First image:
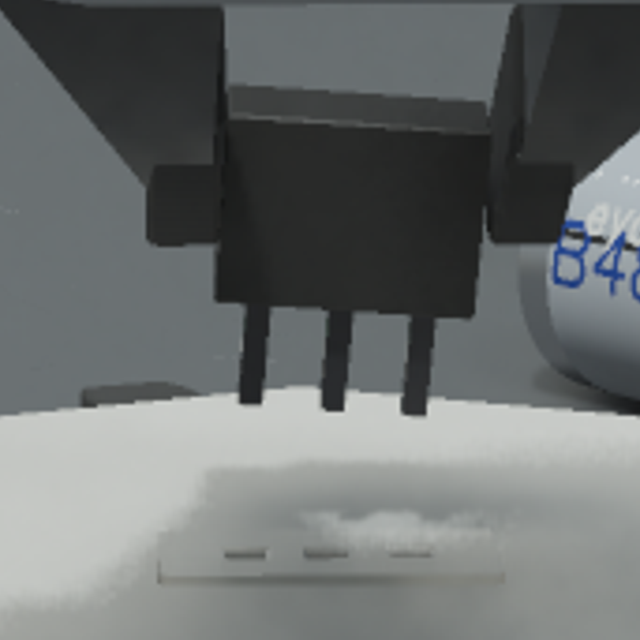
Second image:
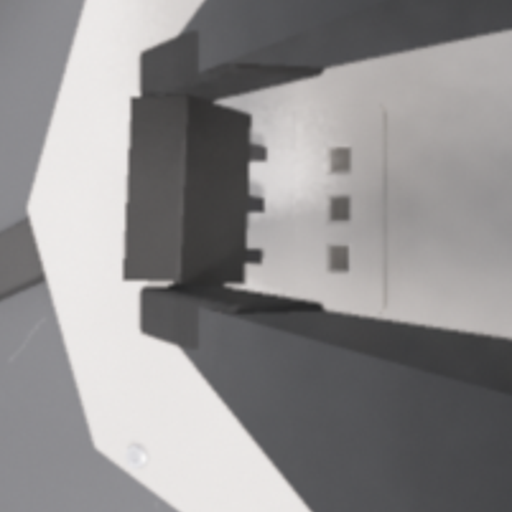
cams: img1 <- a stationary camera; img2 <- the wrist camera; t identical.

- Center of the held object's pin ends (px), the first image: (331, 406)
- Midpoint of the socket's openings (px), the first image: (328, 552)
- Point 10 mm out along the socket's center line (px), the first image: (328, 451)
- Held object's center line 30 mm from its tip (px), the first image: (358, 117)
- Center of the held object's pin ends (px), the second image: (258, 205)
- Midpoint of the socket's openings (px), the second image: (338, 208)
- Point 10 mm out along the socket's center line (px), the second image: (303, 208)
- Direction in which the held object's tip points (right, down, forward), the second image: [0.55, 0.07, 0.83]
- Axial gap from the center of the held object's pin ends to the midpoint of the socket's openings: 12.9 mm
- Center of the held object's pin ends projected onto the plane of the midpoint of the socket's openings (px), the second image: (305, 205)
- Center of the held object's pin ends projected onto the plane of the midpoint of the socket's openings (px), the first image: (331, 534)
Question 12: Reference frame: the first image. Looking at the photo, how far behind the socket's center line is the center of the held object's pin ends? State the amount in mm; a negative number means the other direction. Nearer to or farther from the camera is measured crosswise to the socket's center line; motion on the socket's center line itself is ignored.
6.6
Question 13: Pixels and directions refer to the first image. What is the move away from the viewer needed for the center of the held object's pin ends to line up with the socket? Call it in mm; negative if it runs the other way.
-6.6
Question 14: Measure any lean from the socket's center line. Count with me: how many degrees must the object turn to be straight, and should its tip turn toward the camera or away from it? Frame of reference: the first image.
10 degrees, toward the camera.
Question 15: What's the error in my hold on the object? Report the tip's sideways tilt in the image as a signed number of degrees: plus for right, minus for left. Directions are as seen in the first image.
-5°
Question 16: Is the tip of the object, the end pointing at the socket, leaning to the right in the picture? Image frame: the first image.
No
